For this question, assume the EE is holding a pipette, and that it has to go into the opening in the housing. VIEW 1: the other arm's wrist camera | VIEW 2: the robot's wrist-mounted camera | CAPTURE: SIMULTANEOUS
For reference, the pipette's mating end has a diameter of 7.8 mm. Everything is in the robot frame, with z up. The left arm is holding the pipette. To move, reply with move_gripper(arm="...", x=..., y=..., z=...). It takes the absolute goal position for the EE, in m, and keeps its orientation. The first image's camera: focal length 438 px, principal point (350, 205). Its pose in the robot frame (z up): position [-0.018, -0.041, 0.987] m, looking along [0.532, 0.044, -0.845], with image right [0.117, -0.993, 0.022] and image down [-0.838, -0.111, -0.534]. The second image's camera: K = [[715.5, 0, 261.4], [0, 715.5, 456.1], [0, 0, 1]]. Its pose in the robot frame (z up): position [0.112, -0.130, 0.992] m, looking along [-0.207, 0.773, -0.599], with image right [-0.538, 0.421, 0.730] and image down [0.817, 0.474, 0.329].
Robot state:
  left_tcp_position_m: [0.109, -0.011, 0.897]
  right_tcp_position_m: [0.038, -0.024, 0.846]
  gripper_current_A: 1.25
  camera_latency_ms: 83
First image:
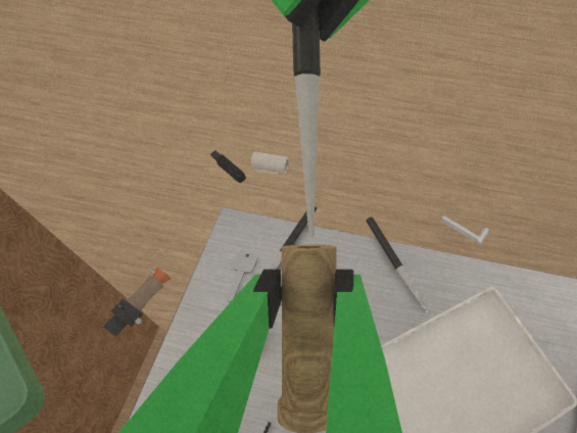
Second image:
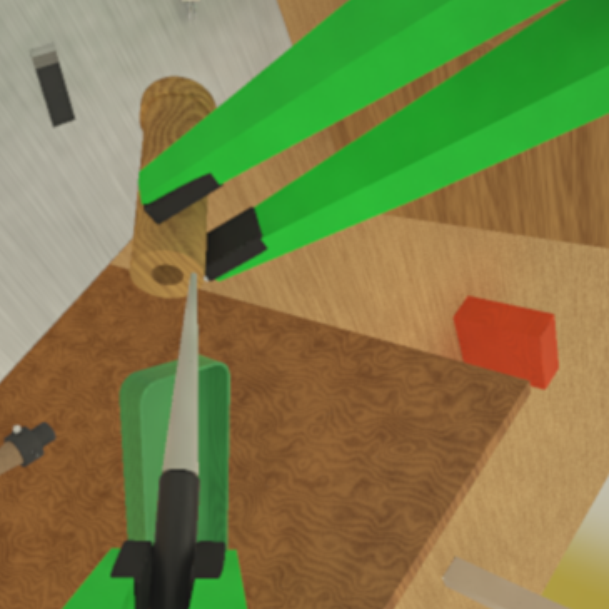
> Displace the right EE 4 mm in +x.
move_gripper(arm="right", x=0.042, y=-0.024, z=0.846)
